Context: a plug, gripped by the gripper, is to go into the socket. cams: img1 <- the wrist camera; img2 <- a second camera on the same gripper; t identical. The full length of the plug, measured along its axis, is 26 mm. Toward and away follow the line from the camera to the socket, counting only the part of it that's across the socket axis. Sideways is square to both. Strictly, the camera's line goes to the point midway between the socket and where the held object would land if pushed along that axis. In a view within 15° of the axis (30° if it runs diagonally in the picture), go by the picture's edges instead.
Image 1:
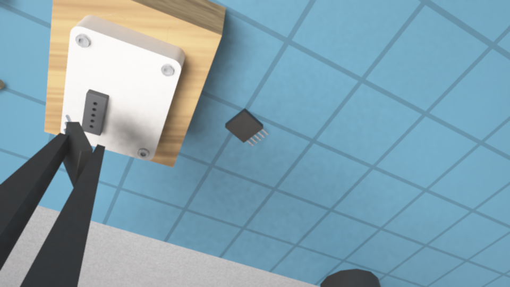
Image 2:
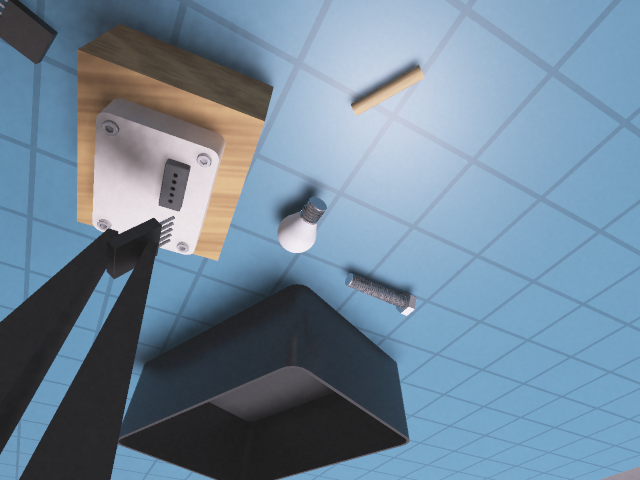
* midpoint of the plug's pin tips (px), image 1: (65, 129)
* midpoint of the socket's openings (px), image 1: (93, 115)
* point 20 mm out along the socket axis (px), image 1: (77, 141)
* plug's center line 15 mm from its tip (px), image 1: (75, 151)
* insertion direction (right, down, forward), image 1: [-0.02, -0.62, 0.78]
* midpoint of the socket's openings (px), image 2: (172, 188)
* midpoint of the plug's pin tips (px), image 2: (171, 229)
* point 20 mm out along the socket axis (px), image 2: (157, 218)
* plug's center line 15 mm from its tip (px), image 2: (137, 246)
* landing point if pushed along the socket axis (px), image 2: (184, 200)
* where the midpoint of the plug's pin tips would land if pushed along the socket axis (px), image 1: (81, 105)
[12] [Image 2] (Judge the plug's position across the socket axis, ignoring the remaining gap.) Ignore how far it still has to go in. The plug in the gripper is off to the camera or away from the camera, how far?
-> Away from the camera, 3.0 mm.
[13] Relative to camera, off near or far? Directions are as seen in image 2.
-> Far
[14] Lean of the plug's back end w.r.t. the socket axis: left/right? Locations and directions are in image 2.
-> left
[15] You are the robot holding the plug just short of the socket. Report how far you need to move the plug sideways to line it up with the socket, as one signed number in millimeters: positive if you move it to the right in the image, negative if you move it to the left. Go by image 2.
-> -6.3 mm
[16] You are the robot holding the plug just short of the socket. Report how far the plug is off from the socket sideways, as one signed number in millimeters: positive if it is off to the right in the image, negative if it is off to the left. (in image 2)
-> +6.3 mm
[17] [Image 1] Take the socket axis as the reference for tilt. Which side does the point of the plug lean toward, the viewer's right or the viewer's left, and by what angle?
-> The viewer's left, 30.4°
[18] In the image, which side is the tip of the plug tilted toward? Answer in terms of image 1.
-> Left
